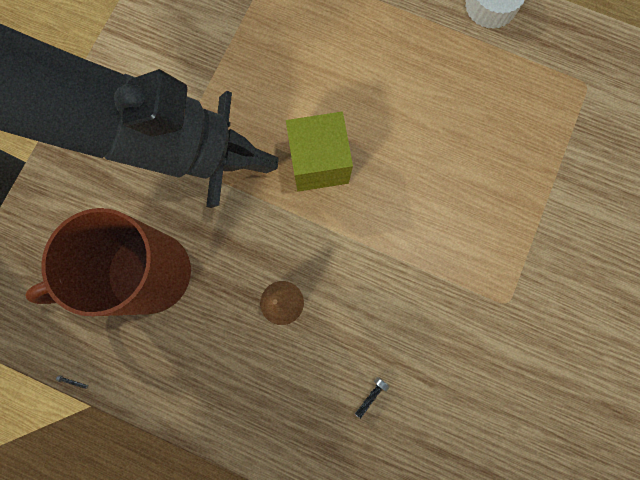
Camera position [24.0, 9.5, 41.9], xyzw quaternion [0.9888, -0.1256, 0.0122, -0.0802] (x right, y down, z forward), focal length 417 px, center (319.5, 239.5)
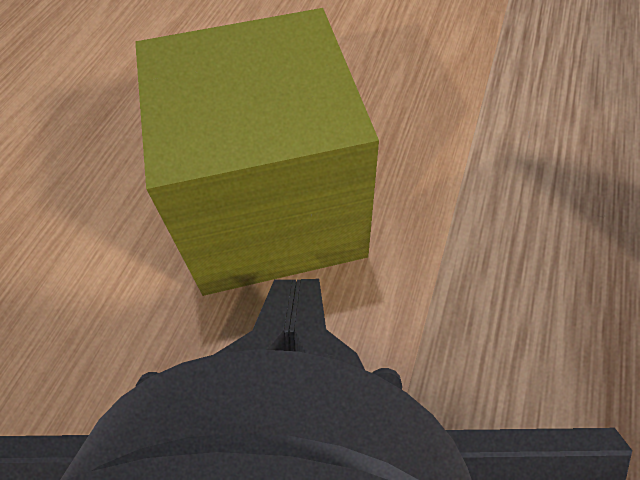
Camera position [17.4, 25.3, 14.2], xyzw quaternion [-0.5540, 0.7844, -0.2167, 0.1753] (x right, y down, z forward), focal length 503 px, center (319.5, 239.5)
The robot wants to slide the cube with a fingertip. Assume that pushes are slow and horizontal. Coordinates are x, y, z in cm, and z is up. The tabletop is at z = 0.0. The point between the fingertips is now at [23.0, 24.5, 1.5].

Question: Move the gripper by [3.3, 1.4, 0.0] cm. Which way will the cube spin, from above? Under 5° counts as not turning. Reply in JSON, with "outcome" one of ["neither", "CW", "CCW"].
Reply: {"outcome": "CW"}

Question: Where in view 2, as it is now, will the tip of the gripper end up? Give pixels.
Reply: [221, 234]

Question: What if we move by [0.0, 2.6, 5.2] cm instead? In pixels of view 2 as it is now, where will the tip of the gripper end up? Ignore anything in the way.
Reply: [139, 242]
